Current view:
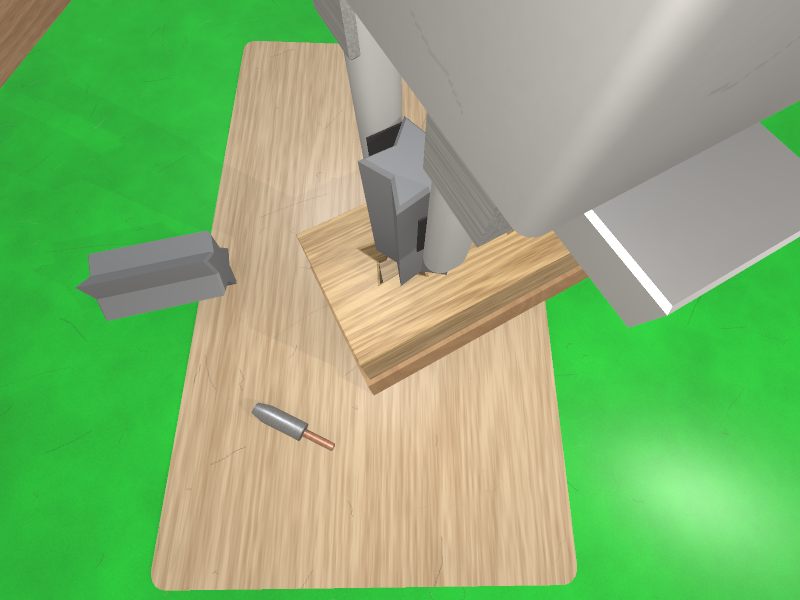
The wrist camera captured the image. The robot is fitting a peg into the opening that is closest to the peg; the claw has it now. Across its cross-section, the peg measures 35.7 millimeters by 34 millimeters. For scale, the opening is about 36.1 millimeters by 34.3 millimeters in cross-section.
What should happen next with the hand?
Swing the peg's back end 7 degrees farther from the camera, pivoting on its tip. Twist it 4 degrees clockwise, as seen from its back end. Move the peg 8.6 mm left and 3.0 mm farther from the camera. Then slide it straight in.
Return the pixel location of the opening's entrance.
[397, 251]
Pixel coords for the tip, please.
[415, 252]
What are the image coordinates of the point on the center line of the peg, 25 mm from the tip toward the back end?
[416, 226]
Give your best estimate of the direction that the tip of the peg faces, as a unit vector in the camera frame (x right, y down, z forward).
[0.02, 0.29, 0.96]
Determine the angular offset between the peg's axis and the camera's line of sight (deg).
26
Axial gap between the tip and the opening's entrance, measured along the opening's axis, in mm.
2.8 mm
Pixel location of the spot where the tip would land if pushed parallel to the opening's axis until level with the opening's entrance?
[415, 255]
